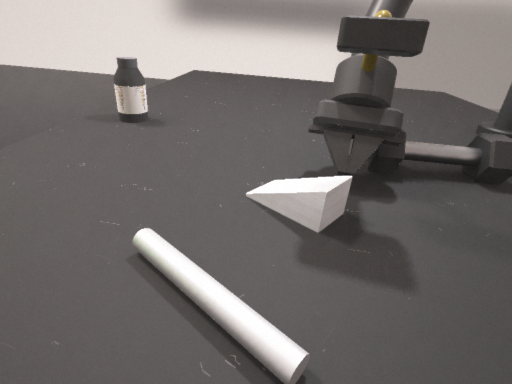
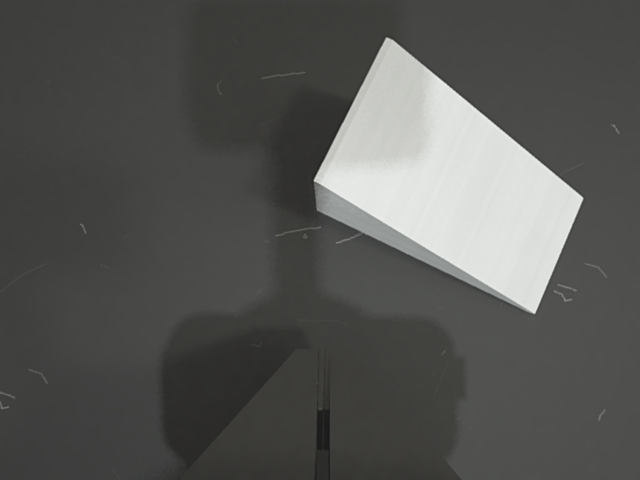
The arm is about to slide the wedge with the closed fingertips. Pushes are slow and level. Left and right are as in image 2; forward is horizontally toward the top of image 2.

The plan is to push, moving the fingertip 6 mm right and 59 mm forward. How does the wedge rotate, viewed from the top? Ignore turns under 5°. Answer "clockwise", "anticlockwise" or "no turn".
clockwise
